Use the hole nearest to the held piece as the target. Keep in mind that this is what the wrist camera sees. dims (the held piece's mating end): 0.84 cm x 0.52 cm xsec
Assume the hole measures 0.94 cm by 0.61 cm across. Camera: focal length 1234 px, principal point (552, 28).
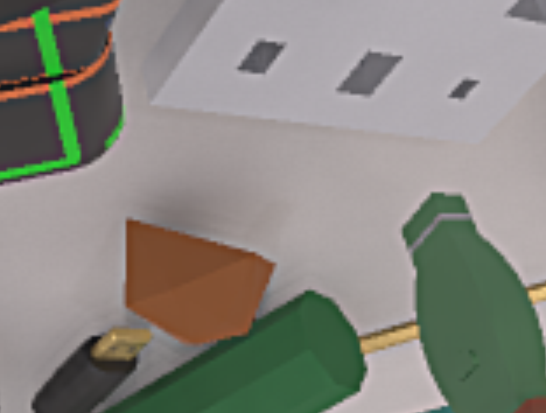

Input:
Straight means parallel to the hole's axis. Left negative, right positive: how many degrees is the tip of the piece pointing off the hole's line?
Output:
-1.6°

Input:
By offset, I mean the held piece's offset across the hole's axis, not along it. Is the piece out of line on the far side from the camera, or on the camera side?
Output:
On the far side from the camera, 2 mm.

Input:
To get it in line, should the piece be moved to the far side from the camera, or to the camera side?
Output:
To the camera side, 2 mm.

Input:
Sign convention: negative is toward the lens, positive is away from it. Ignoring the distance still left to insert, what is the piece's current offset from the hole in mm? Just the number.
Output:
2

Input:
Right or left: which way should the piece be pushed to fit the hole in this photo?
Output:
It should be pushed to the left.
